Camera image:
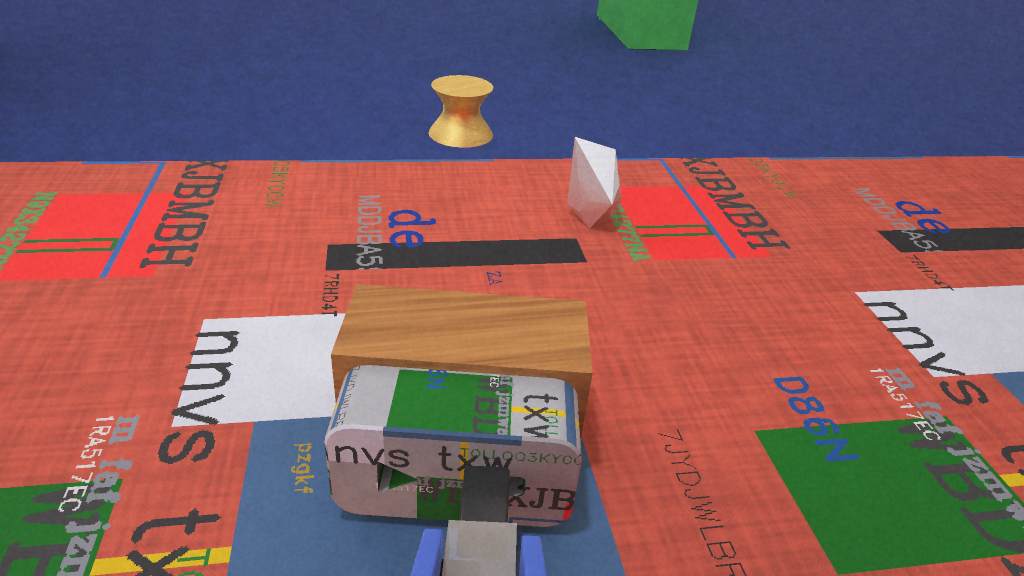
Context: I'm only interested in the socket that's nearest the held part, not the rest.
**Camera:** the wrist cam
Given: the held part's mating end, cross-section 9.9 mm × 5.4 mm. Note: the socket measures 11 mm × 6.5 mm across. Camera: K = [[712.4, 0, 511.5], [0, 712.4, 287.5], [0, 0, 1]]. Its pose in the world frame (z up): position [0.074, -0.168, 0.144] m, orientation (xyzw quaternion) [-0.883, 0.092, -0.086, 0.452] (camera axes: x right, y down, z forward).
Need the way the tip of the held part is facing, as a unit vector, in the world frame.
[0.27, 0.96, 0.00]
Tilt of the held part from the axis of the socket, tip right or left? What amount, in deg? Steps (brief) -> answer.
Tip at (487, 474)
20 mm back along its center line: (481, 554)
If it were straight, that would be at (481, 554)
The difference has a component of 0.0 px left
At about 5.1 px/mm, that's 0.0 / 5.1 = 0.0 mm
Its tail end leans asin(0.0 / 20) = 0° that way
=> 0 degrees
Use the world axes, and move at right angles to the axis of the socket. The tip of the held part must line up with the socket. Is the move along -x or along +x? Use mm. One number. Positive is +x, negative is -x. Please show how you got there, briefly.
Move right ≈ 3.1 mm, along [0.96, -0.27, 0.01]
Move farther from the camera ≈ 3.7 mm, along [0.01, 0.00, -1.00]
x: 3.1 × 0.96 + 3.7 × 0.01 = 3.0 mm
=> 3.0
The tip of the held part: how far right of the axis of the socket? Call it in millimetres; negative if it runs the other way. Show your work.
Tip at (487, 474), socket at (500, 485)
Gap along the axis ≈ 0.2 mm
Pushed straight in, it lands at (487, 473)
Its miss has a component of 14.1 px left
Scale that way ≈ 4.53 px/mm
Offset = 14.1 / 4.53 = 3.1 mm
=> -3.1
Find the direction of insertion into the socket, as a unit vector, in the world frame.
[0.27, 0.96, 0.00]
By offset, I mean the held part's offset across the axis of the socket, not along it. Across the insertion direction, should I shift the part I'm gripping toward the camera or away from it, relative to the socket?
I should shift it away from the camera.
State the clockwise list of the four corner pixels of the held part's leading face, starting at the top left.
(465, 465), (508, 467), (508, 483), (465, 481)
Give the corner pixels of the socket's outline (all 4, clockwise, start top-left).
(476, 474), (526, 477), (523, 496), (475, 493)
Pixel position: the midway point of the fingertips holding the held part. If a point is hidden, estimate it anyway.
(479, 571)
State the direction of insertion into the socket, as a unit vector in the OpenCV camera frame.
[0.03, -0.58, 0.82]
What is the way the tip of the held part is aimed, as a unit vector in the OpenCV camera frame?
[0.03, -0.58, 0.82]
